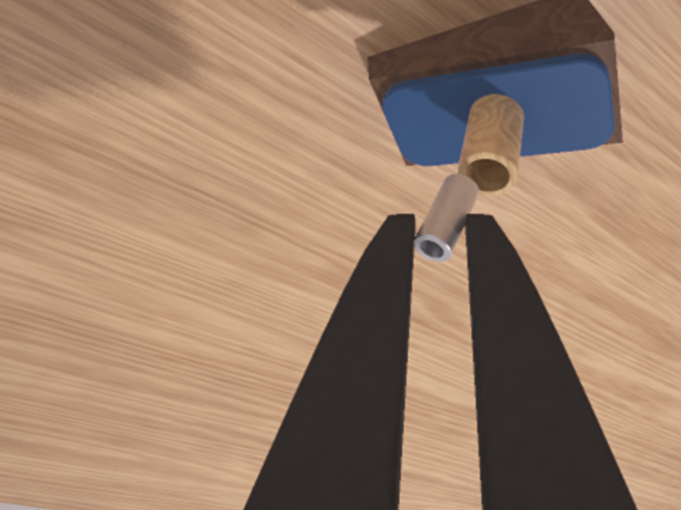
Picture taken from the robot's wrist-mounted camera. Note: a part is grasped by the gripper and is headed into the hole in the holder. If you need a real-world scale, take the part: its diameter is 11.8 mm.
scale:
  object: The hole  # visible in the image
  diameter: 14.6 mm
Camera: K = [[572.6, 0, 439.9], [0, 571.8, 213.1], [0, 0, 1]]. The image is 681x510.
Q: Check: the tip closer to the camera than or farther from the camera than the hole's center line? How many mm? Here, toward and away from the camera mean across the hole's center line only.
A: Farther, 0.9 mm
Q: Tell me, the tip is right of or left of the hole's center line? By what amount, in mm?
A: Left, 7.4 mm
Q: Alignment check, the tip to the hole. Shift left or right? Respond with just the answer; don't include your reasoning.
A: Right
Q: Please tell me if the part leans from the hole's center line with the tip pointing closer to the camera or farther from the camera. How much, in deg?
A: Closer, 2°
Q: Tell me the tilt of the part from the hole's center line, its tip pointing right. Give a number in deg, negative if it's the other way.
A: +11
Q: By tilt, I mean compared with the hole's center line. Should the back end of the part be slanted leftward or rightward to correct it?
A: It should be slanted rightward.
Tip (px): [461, 187]
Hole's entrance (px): [487, 175]
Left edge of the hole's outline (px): [464, 171]
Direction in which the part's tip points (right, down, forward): [0.35, -0.70, 0.62]
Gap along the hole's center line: 6.6 mm
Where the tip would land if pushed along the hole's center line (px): [464, 173]
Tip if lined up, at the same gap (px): [485, 190]
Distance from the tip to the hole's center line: 7.5 mm
